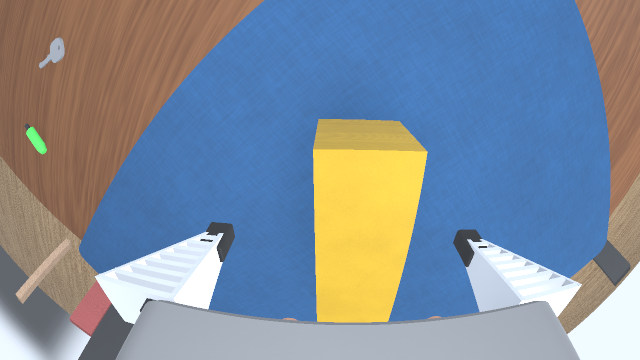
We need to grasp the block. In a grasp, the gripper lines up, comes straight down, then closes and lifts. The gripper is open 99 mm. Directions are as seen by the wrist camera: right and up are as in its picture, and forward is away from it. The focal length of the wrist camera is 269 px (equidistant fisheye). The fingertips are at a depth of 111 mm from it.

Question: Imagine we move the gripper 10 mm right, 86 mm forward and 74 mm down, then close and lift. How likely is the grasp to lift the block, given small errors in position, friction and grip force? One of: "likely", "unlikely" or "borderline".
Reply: borderline

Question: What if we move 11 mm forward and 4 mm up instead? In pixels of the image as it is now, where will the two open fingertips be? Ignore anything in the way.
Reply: [241, 218] and [445, 224]

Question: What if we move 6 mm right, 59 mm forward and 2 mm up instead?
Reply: [271, 211] and [421, 215]
